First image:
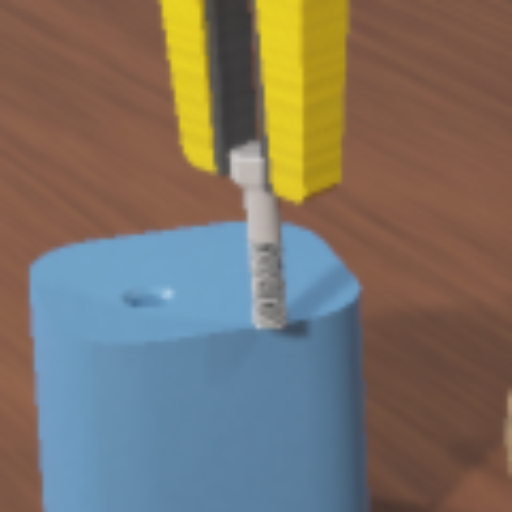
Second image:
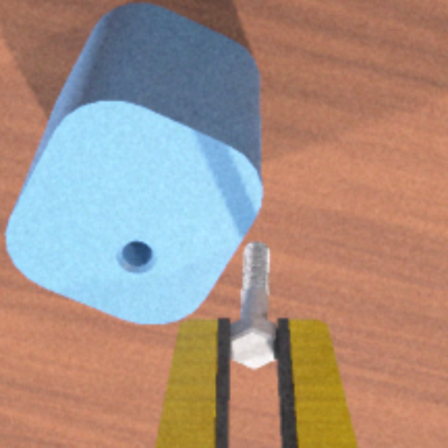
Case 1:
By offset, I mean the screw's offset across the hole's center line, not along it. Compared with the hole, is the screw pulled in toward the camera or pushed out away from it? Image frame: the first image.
Pulled in
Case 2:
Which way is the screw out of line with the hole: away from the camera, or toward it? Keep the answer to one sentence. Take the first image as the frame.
It is out of line toward the camera.
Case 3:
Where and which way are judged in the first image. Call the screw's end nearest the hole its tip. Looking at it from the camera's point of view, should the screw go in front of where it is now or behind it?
behind
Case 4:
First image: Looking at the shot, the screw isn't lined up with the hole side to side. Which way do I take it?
Left
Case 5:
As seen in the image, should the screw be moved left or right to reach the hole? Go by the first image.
Left
